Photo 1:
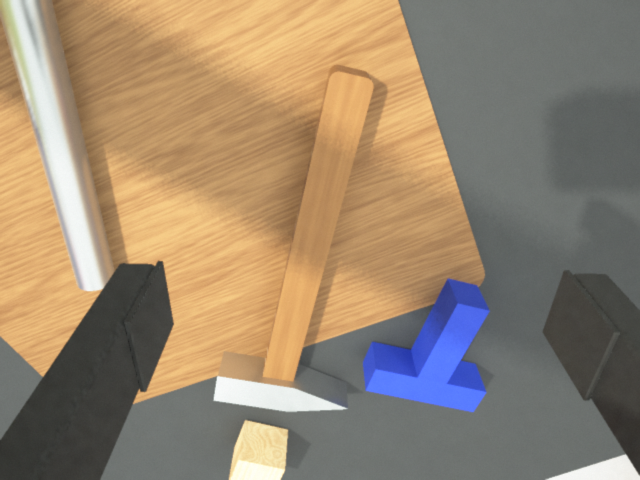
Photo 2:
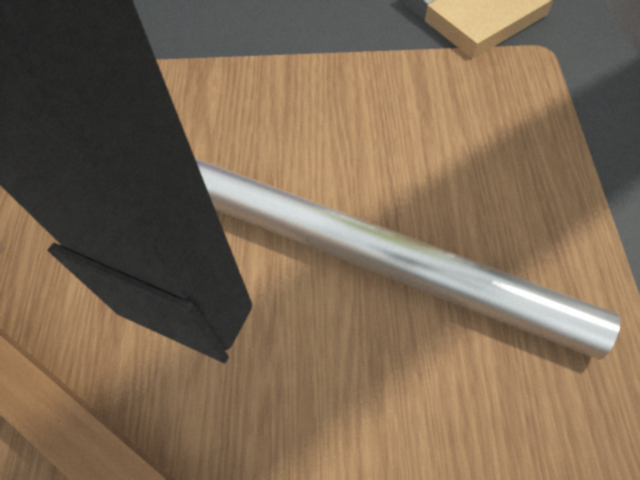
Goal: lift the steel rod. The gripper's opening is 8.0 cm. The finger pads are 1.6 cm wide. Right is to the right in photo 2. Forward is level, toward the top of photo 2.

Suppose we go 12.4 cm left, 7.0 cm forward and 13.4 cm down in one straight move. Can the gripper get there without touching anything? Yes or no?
Yes
